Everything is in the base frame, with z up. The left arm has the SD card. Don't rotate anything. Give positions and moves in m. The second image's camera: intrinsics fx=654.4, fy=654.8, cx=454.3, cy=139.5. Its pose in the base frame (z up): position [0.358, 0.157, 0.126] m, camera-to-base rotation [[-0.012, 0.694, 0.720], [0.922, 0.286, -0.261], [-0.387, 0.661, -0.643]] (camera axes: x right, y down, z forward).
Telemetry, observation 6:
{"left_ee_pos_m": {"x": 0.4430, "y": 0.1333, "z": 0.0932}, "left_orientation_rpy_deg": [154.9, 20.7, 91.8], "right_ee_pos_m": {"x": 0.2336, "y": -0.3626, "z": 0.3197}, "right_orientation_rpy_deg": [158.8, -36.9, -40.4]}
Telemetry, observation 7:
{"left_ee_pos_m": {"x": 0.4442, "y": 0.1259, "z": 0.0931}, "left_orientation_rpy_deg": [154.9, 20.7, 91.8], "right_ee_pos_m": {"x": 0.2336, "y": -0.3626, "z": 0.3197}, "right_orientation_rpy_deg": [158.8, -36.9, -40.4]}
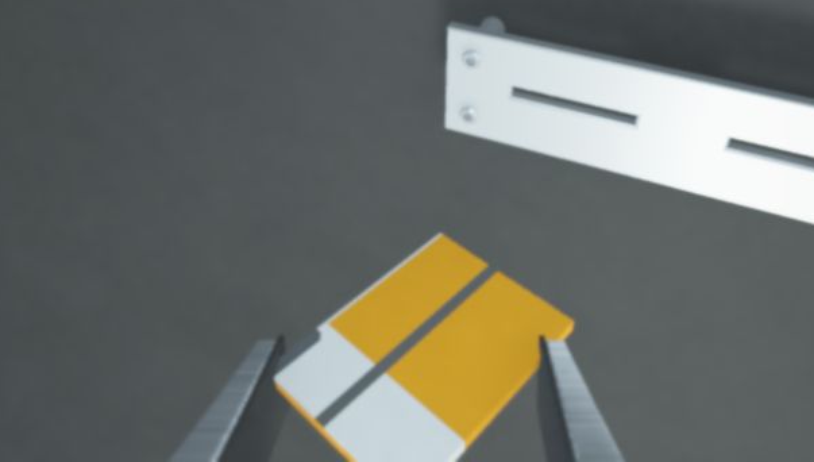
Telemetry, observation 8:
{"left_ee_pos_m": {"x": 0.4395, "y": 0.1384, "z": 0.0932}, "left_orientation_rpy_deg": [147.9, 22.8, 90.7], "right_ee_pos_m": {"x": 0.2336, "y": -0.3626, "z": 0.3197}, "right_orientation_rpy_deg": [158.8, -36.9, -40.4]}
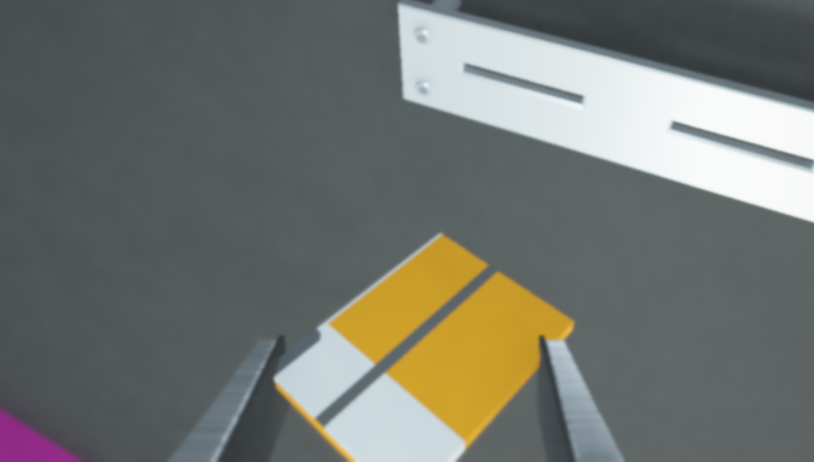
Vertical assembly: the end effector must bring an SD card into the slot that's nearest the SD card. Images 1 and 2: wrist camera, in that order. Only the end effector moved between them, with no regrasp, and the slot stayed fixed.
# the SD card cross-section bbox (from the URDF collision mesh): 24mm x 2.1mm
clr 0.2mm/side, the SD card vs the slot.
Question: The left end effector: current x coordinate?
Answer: 0.4395 m
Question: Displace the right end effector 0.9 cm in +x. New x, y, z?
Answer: {"x": 0.2426, "y": -0.3626, "z": 0.3197}
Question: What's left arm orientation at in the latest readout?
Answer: [147.9, 22.8, 90.7]
